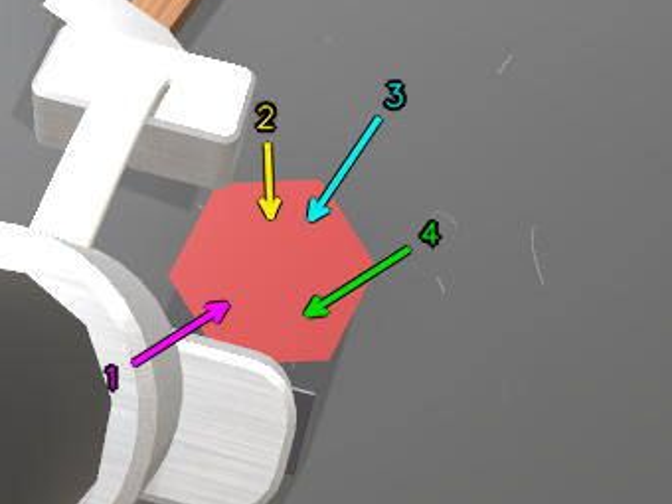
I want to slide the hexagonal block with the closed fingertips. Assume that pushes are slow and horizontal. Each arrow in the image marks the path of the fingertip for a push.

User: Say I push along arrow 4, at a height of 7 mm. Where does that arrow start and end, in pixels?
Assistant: From [407, 250] to [307, 313]

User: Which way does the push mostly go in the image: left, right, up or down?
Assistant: left

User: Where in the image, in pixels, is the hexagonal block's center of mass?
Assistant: [272, 272]

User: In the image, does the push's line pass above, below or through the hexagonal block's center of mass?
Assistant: Below it

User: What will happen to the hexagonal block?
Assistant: It slides, and turns clockwise by about 30° (seen from above).
